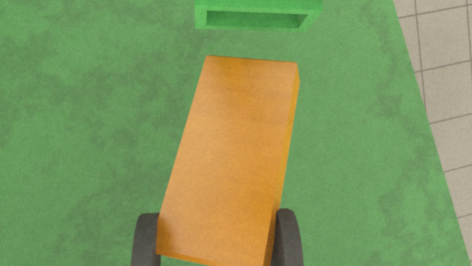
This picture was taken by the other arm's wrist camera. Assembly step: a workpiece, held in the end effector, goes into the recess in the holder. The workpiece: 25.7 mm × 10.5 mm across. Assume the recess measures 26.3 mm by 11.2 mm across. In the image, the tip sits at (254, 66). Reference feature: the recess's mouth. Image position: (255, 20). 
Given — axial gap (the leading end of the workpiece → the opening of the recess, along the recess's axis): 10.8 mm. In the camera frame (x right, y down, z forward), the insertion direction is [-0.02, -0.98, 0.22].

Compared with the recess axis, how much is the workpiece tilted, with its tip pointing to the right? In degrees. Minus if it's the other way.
+12
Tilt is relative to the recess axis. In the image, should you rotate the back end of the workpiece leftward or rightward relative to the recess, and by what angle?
Rightward, 12°
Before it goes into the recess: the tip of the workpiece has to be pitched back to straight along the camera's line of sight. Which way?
Toward the lens
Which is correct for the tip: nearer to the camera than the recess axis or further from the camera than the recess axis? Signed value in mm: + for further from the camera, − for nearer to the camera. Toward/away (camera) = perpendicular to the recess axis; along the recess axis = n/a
+8.3
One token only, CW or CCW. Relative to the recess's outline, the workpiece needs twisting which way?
CW
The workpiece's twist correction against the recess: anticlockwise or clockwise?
The twist correction is clockwise.
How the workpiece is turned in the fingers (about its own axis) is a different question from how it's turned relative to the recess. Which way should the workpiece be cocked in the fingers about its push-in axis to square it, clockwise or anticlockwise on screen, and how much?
clockwise, 18°
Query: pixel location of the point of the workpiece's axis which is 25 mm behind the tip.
(235, 150)
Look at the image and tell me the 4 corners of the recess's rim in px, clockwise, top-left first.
(207, 10), (308, 14), (298, 28), (206, 25)
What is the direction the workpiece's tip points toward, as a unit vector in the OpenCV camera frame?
[0.19, -0.87, 0.46]
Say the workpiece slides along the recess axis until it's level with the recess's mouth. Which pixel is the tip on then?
(253, 30)
